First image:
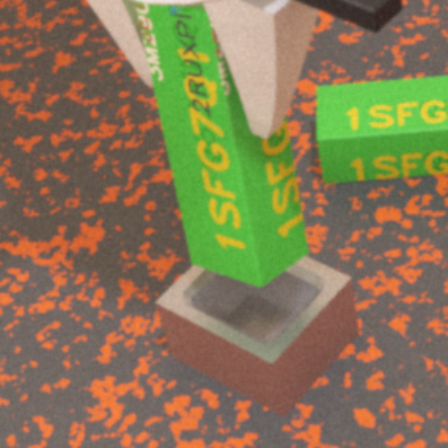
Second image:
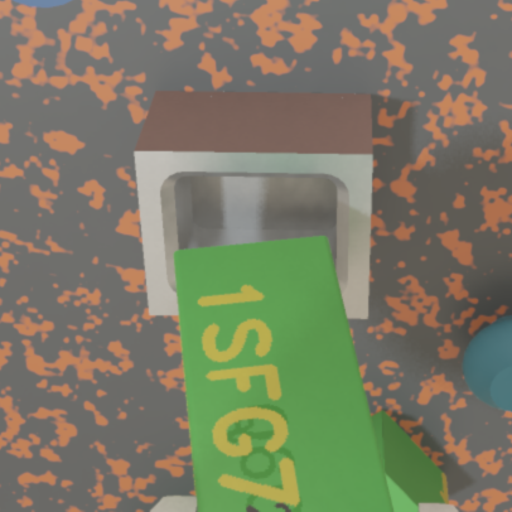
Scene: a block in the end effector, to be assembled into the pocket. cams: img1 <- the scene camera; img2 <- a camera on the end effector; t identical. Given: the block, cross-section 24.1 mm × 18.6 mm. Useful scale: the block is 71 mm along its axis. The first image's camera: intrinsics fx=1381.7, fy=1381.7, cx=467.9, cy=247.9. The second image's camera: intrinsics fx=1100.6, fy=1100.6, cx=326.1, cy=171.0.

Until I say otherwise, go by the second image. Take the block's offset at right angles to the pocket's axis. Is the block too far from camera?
Yes

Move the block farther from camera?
No

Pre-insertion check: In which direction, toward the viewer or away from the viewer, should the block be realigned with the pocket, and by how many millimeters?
Toward the viewer, 1.5 mm

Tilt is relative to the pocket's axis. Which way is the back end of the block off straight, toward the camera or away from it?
Away from the camera, by 10.9°.

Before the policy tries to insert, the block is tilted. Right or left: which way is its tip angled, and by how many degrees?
Left, 12.6 degrees

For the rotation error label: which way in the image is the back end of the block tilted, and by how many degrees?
Right, 12.6°

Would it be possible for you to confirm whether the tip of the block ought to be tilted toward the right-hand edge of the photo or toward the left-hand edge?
It ought to be tilted toward the right-hand edge.
